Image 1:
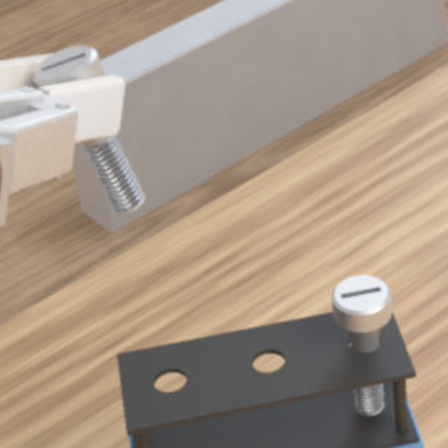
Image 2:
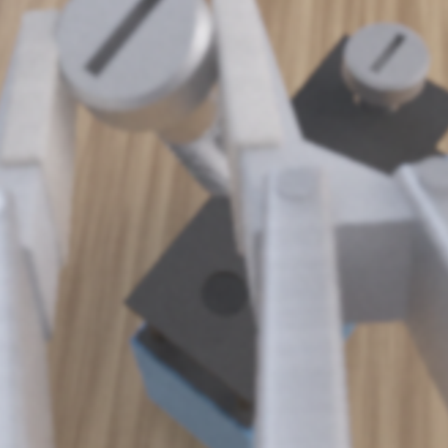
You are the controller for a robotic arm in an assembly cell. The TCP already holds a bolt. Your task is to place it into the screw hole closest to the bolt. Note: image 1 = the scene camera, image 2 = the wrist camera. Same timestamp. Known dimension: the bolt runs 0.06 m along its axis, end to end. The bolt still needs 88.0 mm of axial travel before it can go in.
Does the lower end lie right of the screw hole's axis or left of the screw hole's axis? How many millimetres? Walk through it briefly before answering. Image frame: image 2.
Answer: Lower end at [223, 167], screw hole at [224, 293]
Gap along the axis ≈ 88.0 mm
Pushed straight in, it lands at [227, 309]
Its miss has a component of 2.8 px right
Scale that way ≈ 3.71 px/mm
Offset = 2.8 / 3.71 = 0.8 mm
Final answer: Right, 0.8 mm
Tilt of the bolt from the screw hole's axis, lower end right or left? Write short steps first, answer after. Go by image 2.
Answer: Lower end at [223, 167]
50 mm back along its center line: [146, 59]
If it were straight, that would be at [219, 17]
The difference has a component of 73.6 px left
At about 6.87 px/mm, that's 73.6 / 6.87 = 10.7 mm
Its upper end leans asin(10.7 / 50) = 12° that way, so its lower end points right
Final answer: Right
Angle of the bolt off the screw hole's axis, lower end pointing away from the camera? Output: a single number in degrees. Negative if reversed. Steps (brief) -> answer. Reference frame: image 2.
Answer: Lower end at [223, 167]
50 mm back along its center line: [146, 59]
If it were straight, that would be at [219, 17]
The difference has a component of 33.4 px closer to the camera
At about 5.65 px/mm, that's 33.4 / 5.65 = 5.9 mm
Its upper end leans asin(5.9 / 50) = 7° that way, so its lower end points farther from the camera
Final answer: +7
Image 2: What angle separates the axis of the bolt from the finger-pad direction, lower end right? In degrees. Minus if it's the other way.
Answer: +13
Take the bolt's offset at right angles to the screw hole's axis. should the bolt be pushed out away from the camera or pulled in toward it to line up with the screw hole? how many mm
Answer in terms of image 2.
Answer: pushed out away from the camera, 4.5 mm
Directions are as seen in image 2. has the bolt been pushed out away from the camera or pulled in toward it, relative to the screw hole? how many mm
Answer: pulled in toward the camera, 4.5 mm
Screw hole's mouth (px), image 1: [170, 380]
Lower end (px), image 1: [130, 204]
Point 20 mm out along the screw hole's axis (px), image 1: [163, 341]
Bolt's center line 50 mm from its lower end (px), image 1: [74, 86]
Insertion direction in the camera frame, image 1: [0.08, 0.85, 0.52]
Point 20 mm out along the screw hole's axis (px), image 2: [223, 268]
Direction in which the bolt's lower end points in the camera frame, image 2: [0.34, 0.42, 0.84]
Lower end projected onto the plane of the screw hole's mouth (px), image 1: [163, 387]
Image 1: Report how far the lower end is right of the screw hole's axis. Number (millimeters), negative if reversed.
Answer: -3.1
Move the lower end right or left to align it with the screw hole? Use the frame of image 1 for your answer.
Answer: Right
